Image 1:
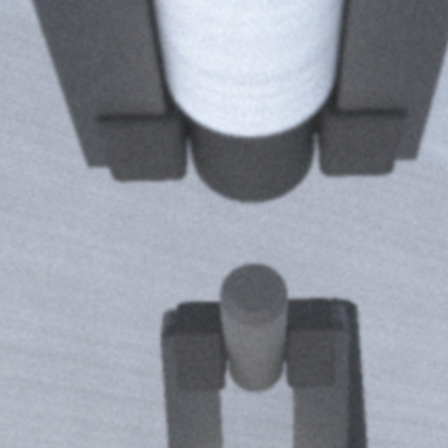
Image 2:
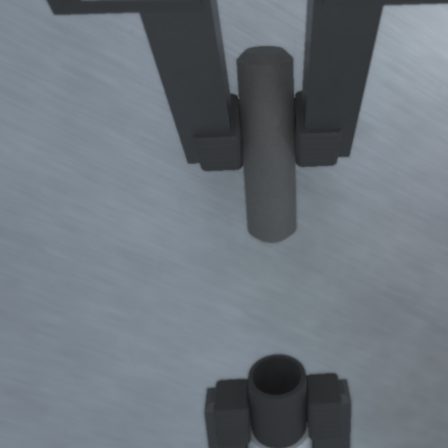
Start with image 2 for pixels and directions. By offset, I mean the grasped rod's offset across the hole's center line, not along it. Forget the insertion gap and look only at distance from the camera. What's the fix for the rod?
Move it away from the camera.
